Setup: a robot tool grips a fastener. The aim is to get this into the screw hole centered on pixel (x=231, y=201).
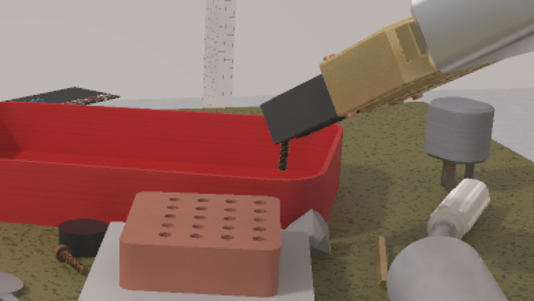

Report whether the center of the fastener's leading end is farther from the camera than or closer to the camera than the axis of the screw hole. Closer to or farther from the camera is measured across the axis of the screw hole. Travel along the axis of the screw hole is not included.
farther
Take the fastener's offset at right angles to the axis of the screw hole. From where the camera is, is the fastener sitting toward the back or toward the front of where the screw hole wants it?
back
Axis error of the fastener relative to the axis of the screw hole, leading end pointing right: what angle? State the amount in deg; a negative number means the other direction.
-4
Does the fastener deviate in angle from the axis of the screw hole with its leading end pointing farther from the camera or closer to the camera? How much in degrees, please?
Can't tell exactly from this view: probably between 20 deg closer and 16 deg farther. A closer look or another angle would help.
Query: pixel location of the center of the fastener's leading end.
[282, 170]
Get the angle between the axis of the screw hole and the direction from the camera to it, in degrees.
73 deg
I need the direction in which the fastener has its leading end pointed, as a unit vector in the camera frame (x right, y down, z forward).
[-0.07, 0.96, 0.27]
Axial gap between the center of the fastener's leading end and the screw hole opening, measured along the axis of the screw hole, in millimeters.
7.8 mm
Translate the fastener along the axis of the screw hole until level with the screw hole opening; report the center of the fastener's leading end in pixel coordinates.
[281, 187]
